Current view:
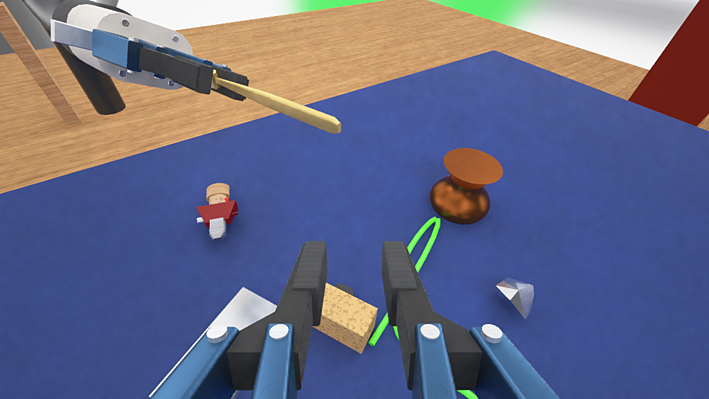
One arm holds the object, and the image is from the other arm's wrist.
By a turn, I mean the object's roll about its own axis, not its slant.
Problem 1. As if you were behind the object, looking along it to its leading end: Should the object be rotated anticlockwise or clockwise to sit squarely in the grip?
Anticlockwise
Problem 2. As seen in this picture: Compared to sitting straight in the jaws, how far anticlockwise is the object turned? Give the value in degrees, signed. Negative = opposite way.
29
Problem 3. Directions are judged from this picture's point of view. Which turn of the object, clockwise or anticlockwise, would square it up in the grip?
Clockwise
